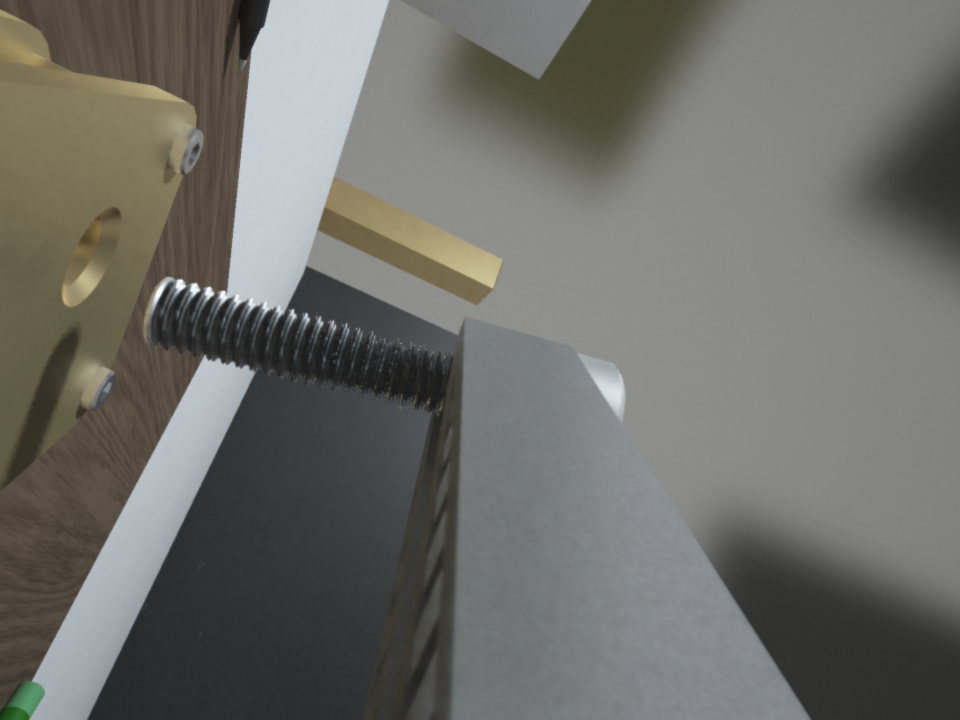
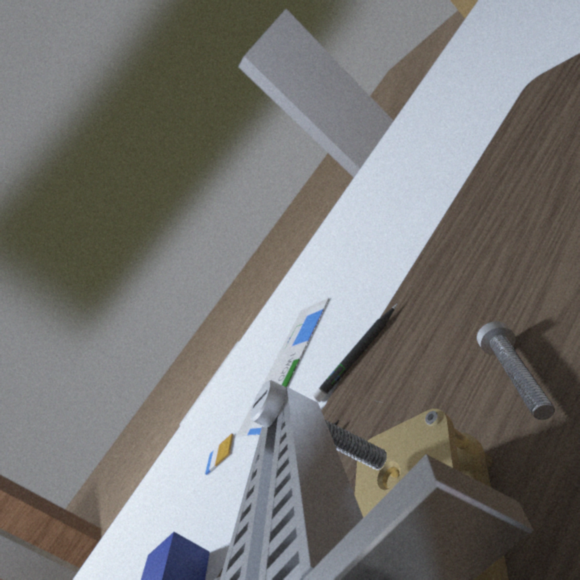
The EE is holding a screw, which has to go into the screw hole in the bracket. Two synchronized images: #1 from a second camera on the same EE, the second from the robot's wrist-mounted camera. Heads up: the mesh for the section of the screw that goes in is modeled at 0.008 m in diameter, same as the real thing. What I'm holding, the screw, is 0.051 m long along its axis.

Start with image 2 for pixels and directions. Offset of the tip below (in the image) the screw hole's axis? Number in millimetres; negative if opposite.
-2.9
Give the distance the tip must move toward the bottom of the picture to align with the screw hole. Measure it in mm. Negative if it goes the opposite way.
2.9
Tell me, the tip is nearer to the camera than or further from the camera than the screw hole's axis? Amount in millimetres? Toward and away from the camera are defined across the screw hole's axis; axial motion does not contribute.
nearer, 1.5 mm
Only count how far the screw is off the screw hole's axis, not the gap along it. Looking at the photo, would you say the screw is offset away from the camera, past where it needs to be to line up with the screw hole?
No
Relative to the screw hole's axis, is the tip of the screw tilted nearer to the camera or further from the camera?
nearer
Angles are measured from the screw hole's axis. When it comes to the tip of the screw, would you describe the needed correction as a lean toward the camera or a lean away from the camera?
Away
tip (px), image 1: (157, 310)
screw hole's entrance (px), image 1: (93, 257)
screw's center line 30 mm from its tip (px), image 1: (426, 380)
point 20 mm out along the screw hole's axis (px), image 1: (279, 336)
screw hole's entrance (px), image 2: (388, 475)
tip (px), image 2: (381, 460)
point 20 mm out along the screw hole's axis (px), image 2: (350, 447)
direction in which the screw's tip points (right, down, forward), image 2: [0.85, 0.48, 0.20]
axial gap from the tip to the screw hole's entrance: 7.3 mm
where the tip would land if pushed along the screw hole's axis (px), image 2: (394, 470)
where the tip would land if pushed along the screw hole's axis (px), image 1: (88, 281)
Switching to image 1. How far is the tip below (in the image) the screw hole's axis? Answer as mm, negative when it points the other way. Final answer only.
2.5
